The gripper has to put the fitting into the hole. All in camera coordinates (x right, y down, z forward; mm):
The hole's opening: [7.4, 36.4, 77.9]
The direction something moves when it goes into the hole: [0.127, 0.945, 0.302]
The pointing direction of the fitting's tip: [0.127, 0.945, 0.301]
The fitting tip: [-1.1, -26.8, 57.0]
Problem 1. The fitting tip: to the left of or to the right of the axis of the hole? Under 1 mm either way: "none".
none

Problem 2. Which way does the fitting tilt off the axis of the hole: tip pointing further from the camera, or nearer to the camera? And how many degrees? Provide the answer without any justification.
0 degrees

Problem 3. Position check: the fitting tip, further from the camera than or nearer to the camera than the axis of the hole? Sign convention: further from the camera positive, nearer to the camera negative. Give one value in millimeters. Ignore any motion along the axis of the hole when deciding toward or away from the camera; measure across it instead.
-0.7
